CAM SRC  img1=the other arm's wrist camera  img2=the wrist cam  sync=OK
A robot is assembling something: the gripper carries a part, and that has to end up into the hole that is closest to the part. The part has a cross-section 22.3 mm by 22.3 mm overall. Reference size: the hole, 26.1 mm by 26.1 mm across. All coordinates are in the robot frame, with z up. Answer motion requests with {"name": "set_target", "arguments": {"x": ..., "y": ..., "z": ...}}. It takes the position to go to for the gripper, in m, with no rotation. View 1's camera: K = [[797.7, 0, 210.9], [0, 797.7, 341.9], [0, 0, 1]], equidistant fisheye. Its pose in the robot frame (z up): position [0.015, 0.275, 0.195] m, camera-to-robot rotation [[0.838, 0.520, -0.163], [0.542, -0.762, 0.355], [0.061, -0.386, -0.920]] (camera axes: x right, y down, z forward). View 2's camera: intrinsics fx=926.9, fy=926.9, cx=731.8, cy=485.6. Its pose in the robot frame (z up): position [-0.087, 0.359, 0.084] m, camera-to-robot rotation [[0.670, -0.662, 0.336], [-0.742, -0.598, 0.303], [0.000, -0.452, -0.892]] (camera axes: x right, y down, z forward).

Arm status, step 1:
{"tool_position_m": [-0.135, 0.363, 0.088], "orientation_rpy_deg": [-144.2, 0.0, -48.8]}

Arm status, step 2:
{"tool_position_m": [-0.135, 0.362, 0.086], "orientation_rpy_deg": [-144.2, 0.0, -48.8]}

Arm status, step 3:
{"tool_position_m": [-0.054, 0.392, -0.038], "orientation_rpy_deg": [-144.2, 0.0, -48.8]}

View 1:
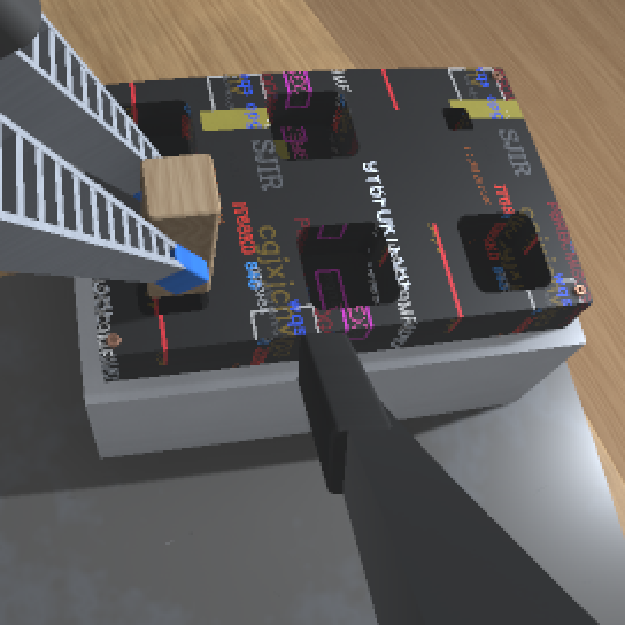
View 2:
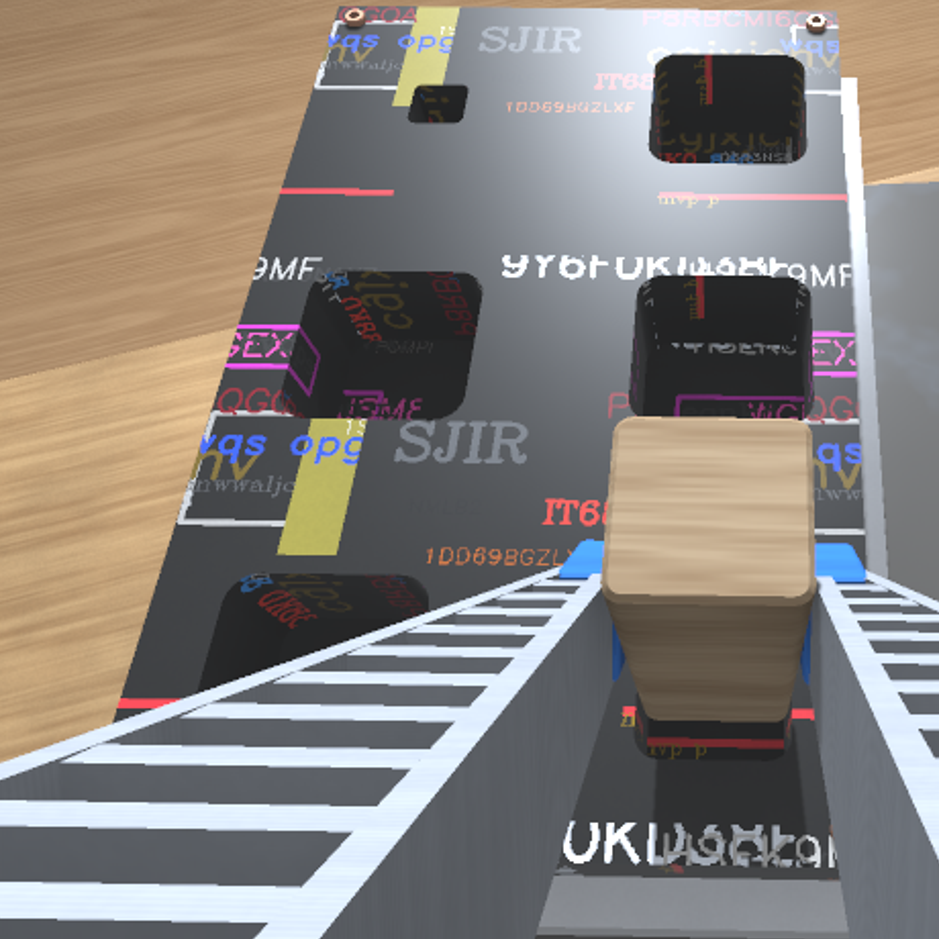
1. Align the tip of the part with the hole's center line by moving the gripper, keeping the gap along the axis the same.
{"name": "set_target", "arguments": {"x": -0.056, "y": 0.391, "z": -0.038}}
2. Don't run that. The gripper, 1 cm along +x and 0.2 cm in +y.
{"name": "set_target", "arguments": {"x": -0.044, "y": 0.394, "z": -0.038}}
